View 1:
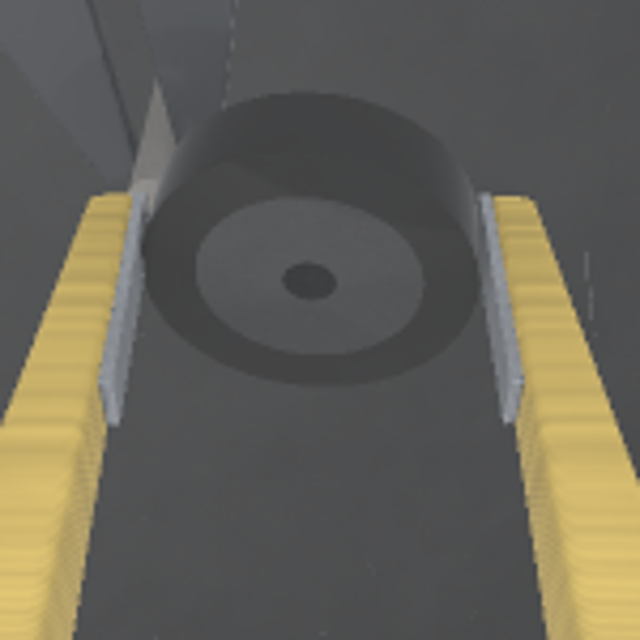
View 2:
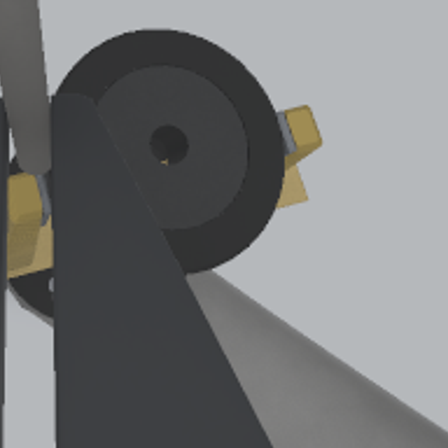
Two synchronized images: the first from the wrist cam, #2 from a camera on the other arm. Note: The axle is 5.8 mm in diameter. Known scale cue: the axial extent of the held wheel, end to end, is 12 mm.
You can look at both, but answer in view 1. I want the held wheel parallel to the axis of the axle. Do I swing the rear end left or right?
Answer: right

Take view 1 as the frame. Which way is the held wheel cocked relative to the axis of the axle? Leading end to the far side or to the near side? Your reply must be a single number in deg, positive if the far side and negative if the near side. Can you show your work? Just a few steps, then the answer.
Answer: Leading end at (318, 216)
10 mm back along its center line: (310, 272)
If it were straight, that would be at (321, 255)
The difference has a component of 19.4 px to the far side
At about 7.13 px/mm, that's 19.4 / 7.13 = 2.7 mm
Its rear end leans asin(2.7 / 10) = 16° that way, so its leading end points to the near side
Answer: -16

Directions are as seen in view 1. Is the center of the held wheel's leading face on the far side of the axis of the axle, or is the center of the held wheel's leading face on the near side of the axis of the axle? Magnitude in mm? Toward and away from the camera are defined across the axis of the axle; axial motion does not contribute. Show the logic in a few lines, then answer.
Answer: View 1: leading end at (318, 216), axle at (150, 198)
View 2: leading end at (169, 144), axle at (36, 157)
Let g be the gap along the axis, d the offset away from view 1's camera, and s the offset to the right in view 1
s ≈ 21.8 mm
In view 1 it looks -2.1 mm out along the axis: 0.47 g + 0.87 d - 0.14 s = -2.1
In view 2 it looks 1.7 mm out along the axis: 0.38 g - 0.91 d - 0.16 s = 1.7
Solving: g = 7.1 mm, d = -2.7 mm
Answer: near side, 2.7 mm

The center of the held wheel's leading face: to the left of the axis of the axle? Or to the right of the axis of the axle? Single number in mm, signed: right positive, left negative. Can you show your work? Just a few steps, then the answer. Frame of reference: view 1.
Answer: Leading end at (318, 216), axle at (150, 198)
Gap along the axis ≈ 6.9 mm
Pushed straight on, it lands at (316, 191)
Its miss has a component of 165.1 px right
Scale that way ≈ 7.57 px/mm
Offset = 165.1 / 7.57 = 21.8 mm
Answer: 21.8
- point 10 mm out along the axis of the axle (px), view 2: (39, 180)
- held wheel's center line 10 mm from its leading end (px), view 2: (152, 154)
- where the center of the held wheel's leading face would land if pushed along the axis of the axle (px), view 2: (173, 127)
